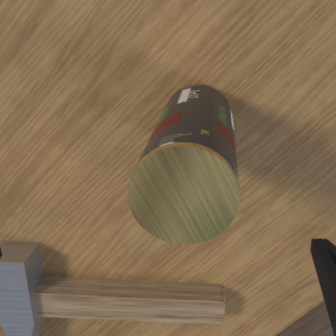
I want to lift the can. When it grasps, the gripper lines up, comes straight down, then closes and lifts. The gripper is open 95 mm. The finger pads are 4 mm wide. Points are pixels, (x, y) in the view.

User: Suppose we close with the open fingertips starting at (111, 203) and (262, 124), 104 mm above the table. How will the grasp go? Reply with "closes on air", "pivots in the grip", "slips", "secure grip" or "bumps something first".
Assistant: secure grip
